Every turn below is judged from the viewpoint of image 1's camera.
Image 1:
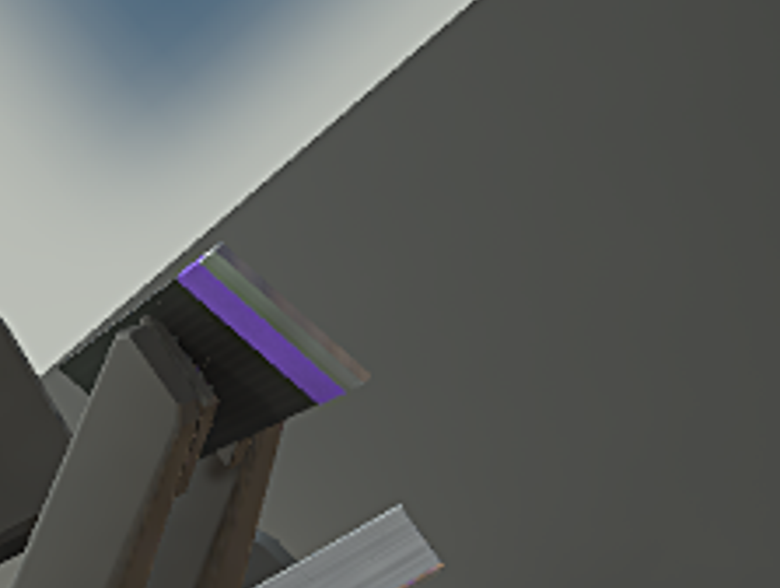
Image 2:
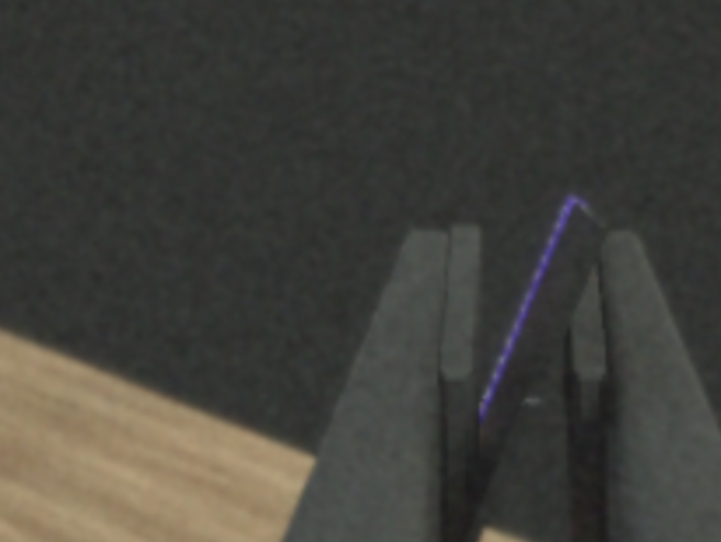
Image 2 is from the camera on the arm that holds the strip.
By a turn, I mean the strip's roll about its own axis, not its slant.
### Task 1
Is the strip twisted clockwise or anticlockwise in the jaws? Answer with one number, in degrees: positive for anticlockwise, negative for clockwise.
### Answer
+23
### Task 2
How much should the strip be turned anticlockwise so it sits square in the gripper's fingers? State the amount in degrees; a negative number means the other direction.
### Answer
-23
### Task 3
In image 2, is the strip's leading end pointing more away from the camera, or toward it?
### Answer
away
